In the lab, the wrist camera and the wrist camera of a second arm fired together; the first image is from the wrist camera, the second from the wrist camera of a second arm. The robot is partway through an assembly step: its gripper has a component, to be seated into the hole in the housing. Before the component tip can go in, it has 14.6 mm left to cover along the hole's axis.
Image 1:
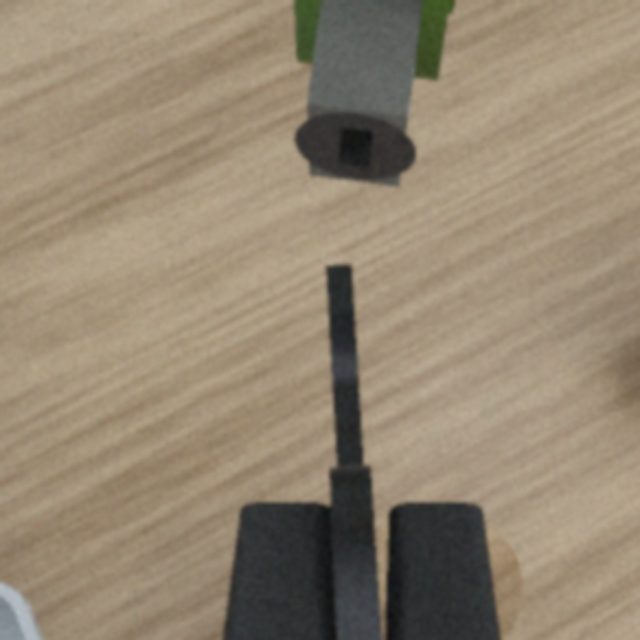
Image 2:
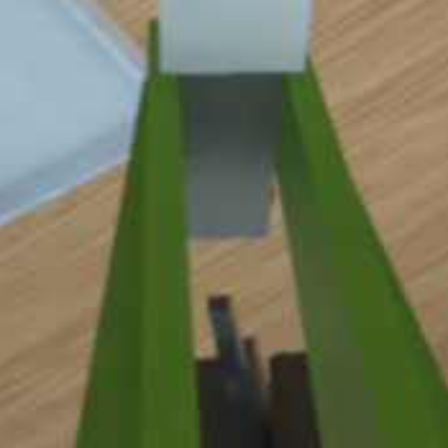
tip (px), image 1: x=339, y=268
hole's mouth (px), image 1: x=355, y=147
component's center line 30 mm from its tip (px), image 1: x=357, y=580
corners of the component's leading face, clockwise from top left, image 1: x=325, y=265, x=352, y=263, x=352, y=272, x=326, y=273
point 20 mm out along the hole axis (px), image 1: x=328, y=337
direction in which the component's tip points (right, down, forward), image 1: [-0.06, -0.98, 0.18]
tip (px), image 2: x=218, y=302
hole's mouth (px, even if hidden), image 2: x=217, y=188
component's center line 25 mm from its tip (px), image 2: x=248, y=423
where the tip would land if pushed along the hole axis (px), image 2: x=222, y=216
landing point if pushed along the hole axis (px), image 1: x=358, y=127
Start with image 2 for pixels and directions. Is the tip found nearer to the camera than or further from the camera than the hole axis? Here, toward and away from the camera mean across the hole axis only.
nearer
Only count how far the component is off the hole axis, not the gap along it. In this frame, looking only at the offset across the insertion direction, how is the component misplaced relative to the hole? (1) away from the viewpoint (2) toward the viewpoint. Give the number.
2
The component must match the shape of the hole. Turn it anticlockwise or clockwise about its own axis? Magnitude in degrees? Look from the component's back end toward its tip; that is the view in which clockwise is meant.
clockwise, 2°
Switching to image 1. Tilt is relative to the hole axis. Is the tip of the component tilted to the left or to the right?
The tip is tilted to the left.
